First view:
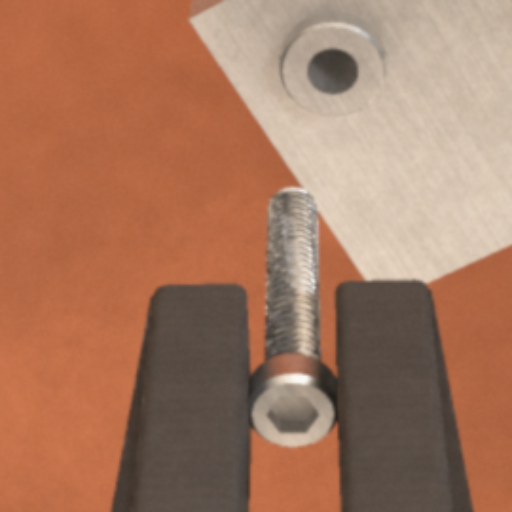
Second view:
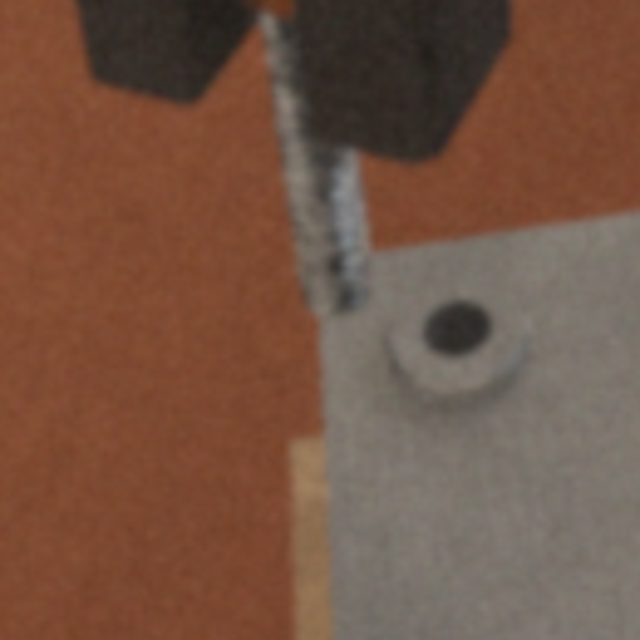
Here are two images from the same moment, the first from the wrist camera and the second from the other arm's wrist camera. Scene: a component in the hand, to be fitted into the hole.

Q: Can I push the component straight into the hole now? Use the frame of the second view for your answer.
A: No. Move the component 9.5 mm right and 6.2 mm away from the camera. Then push it straight in.

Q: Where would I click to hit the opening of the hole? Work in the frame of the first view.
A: (332, 71)

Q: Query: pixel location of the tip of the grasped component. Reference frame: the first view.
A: (292, 207)

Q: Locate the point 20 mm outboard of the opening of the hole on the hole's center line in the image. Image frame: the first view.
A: (331, 156)

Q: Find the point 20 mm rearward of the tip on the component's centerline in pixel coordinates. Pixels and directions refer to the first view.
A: (292, 306)

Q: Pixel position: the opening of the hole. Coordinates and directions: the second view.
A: (457, 328)

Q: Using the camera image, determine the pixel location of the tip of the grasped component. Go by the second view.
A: (338, 292)

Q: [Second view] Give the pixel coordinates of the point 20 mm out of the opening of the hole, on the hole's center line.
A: (435, 166)

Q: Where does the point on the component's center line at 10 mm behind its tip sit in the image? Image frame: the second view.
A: (326, 207)

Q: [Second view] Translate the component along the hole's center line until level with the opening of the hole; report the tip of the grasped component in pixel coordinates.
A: (357, 406)

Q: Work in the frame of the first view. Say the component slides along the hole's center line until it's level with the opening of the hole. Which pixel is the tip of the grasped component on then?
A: (295, 145)
